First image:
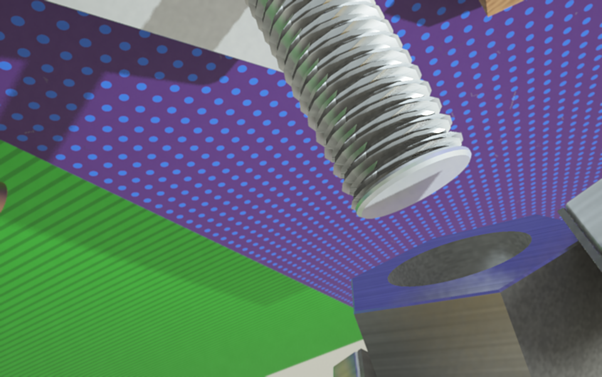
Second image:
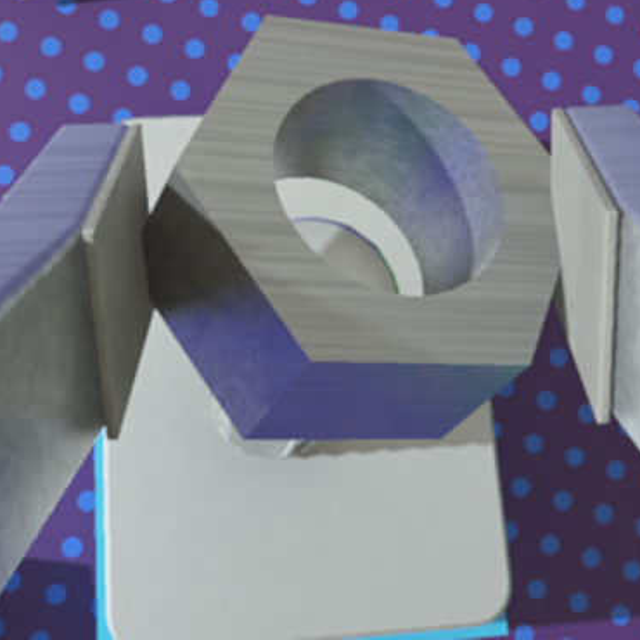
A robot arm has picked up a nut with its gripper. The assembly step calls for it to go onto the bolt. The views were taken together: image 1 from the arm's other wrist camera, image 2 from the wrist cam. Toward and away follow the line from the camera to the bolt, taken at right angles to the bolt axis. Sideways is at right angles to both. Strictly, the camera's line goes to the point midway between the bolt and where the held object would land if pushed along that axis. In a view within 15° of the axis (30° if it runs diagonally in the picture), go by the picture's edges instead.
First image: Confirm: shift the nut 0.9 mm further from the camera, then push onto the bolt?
No. That move goes the wrong way. Tilt the nut's rear end 10° to the right and 18° nearer to the camera, pivoting on its leading end. Shift the nut 0.9 mm nearer to the camera. Then slide it straight on.

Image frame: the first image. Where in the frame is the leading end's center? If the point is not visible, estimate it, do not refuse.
(455,257)

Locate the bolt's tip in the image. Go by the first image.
(415,189)

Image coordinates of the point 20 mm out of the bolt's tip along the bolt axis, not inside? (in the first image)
(473,290)

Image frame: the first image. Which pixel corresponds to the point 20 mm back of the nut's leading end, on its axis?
(495,364)

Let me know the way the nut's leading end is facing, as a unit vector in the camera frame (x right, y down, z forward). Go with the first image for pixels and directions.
[-0.35, -0.94, -0.01]

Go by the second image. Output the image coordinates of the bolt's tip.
(309,307)

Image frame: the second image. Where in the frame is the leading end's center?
(321,273)

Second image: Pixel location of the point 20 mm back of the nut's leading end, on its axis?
(390,183)

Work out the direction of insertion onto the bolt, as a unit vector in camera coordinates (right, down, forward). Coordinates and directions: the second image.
[-0.11, 0.34, 0.93]

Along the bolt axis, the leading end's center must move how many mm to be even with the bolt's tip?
13.9 mm

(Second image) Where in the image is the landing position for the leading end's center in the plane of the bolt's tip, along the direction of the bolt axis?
(310,299)

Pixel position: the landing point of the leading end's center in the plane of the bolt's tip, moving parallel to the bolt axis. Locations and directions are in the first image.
(416,189)

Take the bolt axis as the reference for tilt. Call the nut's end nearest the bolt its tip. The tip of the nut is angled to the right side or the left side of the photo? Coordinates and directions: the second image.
It is angled to the left side.

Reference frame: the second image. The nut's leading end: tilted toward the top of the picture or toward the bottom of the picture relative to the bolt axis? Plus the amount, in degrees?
Down, 14°
